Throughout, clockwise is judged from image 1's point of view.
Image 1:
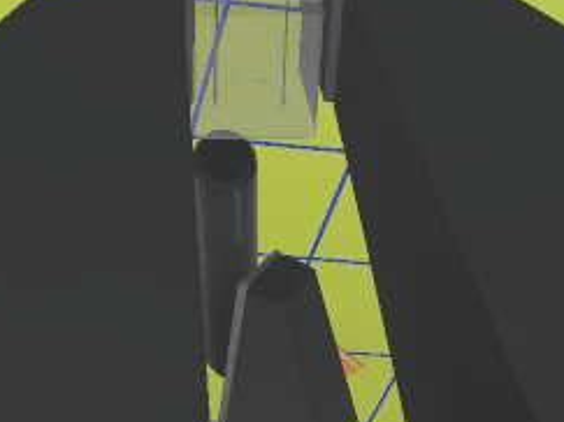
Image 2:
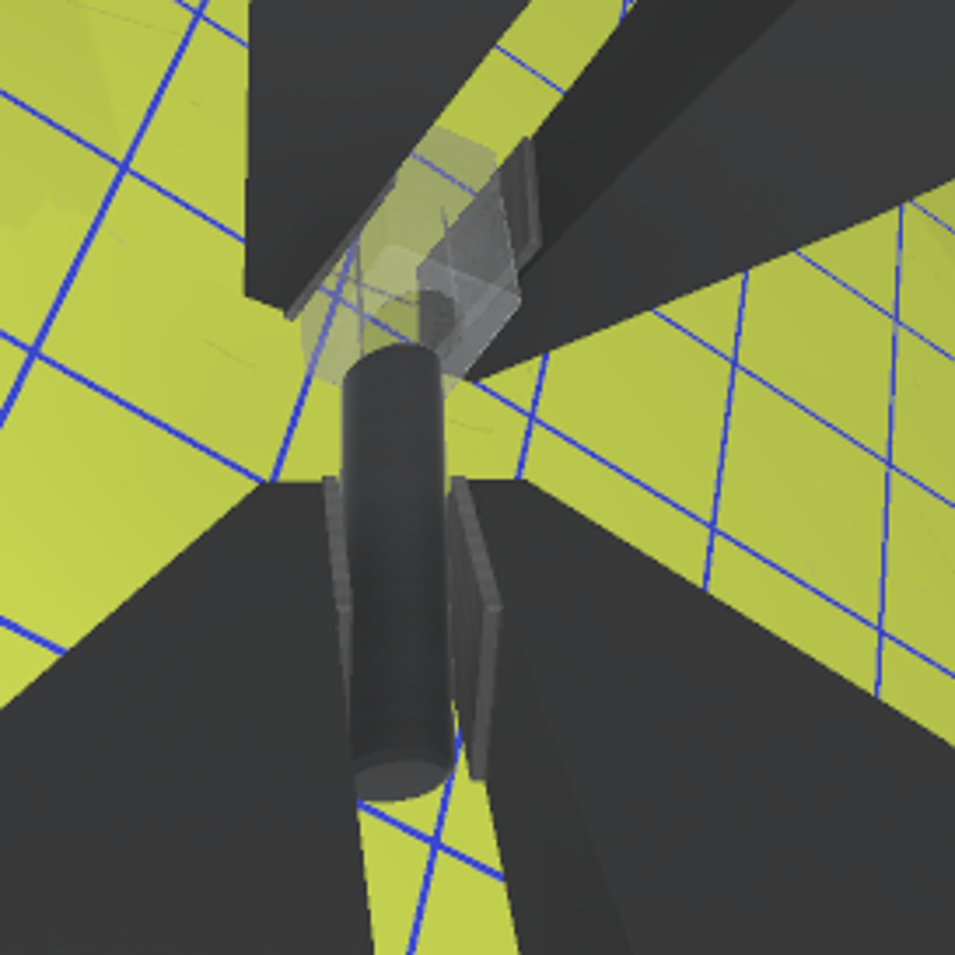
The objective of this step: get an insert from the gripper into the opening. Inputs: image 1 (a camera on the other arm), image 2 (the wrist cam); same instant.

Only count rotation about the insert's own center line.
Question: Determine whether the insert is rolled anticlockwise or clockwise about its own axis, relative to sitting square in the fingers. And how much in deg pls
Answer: anticlockwise, 28 degrees
